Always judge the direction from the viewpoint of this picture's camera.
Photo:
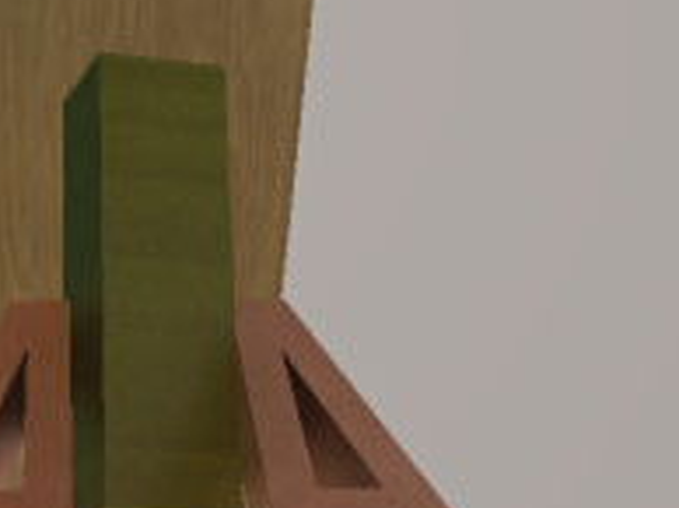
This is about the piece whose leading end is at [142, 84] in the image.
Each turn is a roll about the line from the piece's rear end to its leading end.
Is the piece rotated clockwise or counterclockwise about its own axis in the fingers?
clockwise

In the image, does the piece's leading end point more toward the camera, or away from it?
away

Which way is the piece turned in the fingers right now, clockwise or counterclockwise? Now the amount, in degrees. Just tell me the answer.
16° clockwise
